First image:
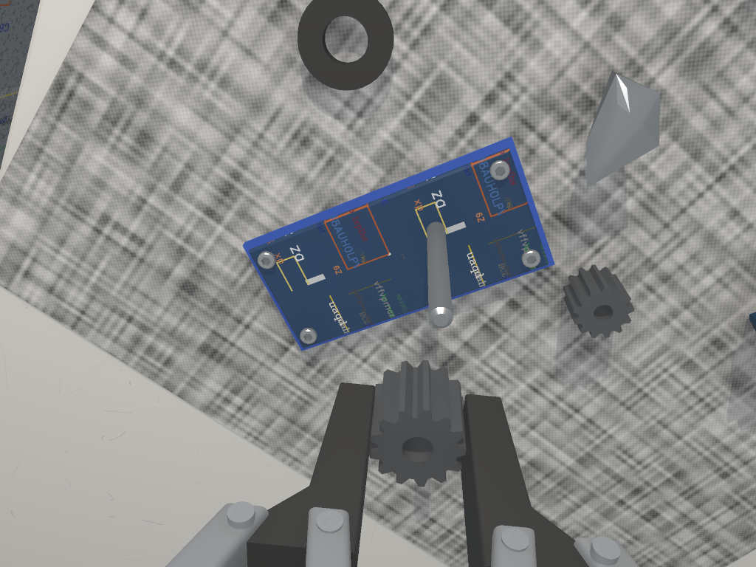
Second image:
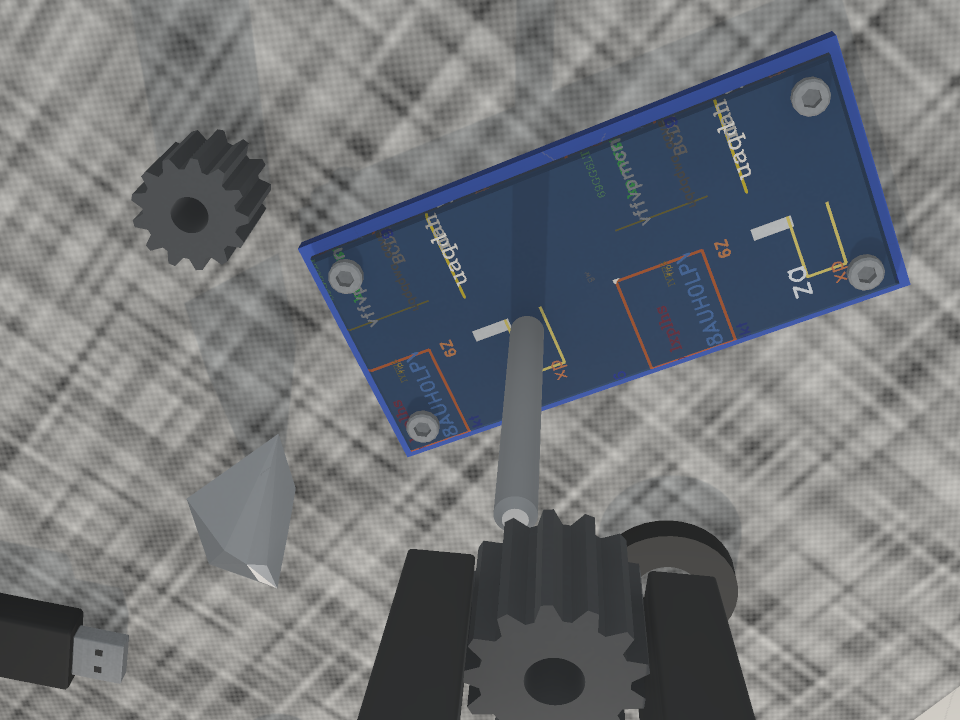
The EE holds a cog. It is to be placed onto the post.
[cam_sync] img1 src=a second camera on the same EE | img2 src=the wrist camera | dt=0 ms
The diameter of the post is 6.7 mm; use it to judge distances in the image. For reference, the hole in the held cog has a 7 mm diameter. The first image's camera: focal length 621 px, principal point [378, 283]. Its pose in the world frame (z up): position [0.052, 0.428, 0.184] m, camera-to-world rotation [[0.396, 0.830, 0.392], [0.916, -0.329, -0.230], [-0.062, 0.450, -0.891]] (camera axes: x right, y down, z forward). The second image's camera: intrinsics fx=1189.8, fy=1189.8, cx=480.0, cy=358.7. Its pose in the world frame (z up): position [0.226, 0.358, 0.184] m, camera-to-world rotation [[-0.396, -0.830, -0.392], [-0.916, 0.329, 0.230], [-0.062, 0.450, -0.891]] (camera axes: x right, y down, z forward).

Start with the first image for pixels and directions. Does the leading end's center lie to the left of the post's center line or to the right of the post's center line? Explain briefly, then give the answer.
Leading end at [418, 396], post at [441, 320]
Gap along the axis ≈ 24.4 mm
Pushed straight on, it lands at [418, 343]
Its miss has a component of 23.0 px left
Scale that way ≈ 3.63 px/mm
Offset = 23.0 / 3.63 = 6.3 mm
=> left
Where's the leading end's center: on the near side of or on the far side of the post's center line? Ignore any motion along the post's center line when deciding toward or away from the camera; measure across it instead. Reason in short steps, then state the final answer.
The first image: leading end at [418, 396], post at [441, 320]
The second image: leading end at [555, 580], post at [515, 520]
Let g be the gap along the axis, d the offset away from the first image's camera, and s the offset to the right in the first image
s ≈ -6.3 mm
In the first image it looks 18.4 mm out along the axis: 0.5 g + 0.86 d + 0.03 s = 18.4
In the second image it looks 7.3 mm out along the axis: 0.57 g - 0.82 d + 0.08 s = 7.3
Solving: g = 24.4 mm, d = 7.4 mm
=> far side
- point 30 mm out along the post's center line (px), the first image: [444, 385]
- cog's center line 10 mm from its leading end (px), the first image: [418, 423]
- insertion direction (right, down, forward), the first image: [0.06, -0.45, 0.89]
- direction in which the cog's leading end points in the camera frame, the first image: [0.06, -0.45, 0.89]
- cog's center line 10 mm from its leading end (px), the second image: [554, 631]
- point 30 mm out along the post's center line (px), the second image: [506, 654]
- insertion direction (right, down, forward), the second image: [0.06, -0.45, 0.89]
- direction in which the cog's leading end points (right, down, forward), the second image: [0.06, -0.45, 0.89]
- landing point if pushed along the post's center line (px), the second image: [556, 477]
